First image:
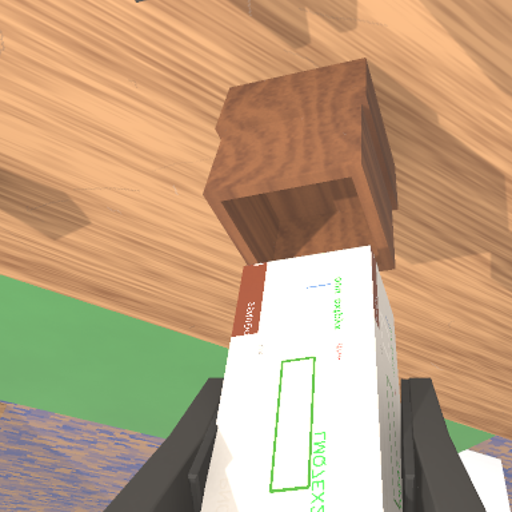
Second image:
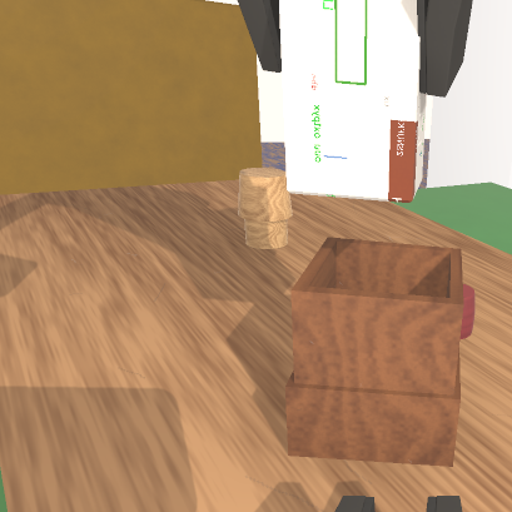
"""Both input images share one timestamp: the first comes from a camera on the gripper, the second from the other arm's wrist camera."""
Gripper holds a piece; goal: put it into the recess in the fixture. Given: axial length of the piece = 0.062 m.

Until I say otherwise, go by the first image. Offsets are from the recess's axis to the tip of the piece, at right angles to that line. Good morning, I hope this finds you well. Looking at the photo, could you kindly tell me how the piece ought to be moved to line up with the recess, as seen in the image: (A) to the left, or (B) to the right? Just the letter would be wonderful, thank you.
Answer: A

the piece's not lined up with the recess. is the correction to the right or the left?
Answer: to the left

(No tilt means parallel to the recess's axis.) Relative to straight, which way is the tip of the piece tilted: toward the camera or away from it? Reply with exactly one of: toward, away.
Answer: toward

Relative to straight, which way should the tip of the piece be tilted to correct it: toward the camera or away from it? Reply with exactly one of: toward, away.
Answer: away

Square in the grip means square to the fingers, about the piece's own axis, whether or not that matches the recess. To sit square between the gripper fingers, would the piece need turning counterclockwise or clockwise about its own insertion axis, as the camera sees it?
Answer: Clockwise

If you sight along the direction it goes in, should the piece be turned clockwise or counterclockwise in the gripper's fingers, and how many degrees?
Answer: Clockwise, 10 degrees

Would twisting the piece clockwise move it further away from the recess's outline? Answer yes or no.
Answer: Yes

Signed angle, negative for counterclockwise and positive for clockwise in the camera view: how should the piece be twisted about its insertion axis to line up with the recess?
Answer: -2°

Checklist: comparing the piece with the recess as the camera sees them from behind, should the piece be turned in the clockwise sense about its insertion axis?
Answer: No

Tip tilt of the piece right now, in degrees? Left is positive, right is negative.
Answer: +2°

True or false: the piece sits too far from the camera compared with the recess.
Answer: False

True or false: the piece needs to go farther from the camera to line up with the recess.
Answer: True

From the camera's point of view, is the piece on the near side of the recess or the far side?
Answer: The near side.
